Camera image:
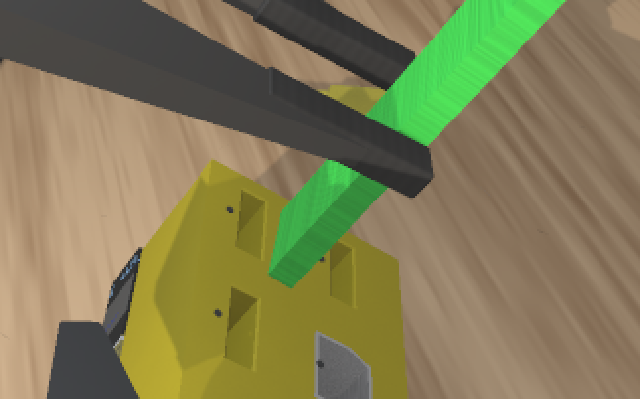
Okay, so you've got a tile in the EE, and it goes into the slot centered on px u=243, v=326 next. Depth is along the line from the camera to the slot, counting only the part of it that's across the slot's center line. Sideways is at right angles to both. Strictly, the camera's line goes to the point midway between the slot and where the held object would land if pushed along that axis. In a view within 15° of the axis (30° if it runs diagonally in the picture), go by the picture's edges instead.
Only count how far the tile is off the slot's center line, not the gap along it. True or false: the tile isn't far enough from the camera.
False

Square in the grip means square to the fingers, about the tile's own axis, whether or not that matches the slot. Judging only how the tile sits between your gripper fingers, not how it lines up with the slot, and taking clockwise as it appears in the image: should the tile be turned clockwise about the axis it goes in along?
No

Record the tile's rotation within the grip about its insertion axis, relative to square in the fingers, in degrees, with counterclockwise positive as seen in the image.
-9°

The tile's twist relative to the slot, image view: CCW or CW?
CW

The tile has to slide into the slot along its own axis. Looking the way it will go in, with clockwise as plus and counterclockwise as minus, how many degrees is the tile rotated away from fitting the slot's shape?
+5°

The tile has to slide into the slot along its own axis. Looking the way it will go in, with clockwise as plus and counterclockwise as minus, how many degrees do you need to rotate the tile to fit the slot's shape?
-5°

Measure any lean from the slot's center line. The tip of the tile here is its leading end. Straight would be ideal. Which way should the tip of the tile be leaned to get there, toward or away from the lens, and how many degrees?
Toward the lens, 3°
